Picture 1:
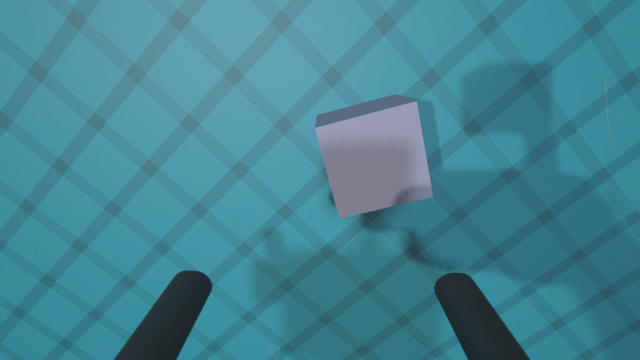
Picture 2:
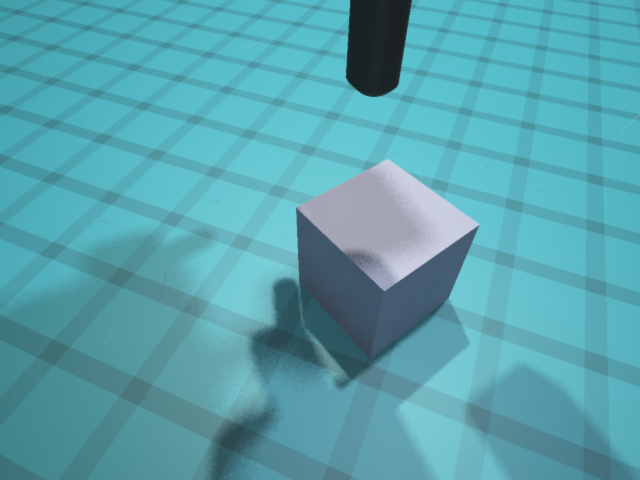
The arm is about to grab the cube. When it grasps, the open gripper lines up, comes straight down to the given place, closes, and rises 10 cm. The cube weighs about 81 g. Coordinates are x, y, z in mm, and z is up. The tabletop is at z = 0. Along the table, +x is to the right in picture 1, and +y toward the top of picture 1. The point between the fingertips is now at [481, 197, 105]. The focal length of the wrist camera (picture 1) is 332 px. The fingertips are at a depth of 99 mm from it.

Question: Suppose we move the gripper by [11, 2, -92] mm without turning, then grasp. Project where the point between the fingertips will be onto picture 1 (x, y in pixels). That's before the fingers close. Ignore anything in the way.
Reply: [343, 179]

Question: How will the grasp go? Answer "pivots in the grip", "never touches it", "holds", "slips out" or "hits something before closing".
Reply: hits something before closing

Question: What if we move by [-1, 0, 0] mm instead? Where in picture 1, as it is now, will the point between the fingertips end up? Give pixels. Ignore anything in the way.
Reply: [320, 282]
